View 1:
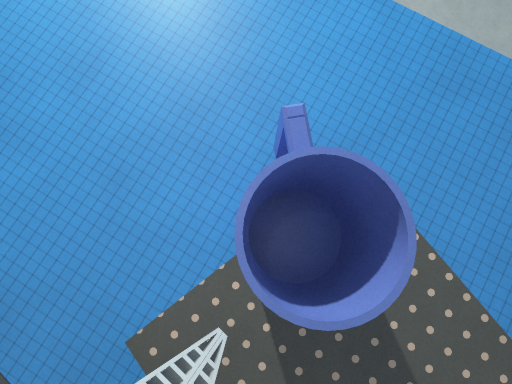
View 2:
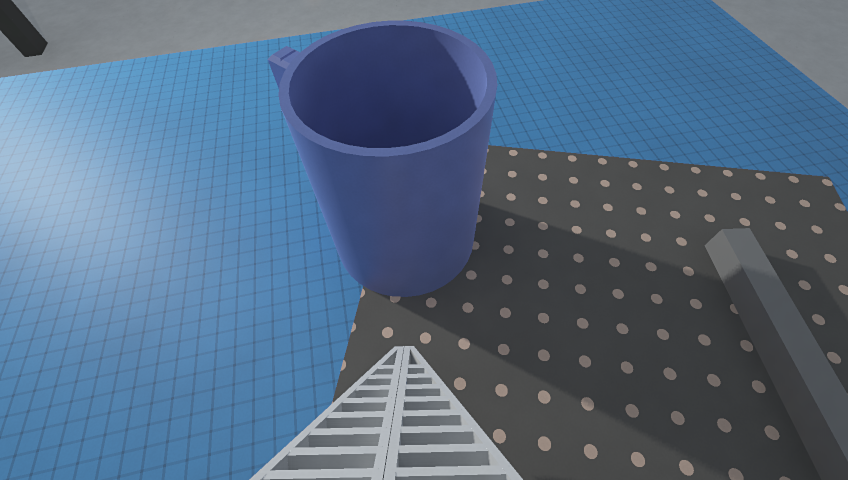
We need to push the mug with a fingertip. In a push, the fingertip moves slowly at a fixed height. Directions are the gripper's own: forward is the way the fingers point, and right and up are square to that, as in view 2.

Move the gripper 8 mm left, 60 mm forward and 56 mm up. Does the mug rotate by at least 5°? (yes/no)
no
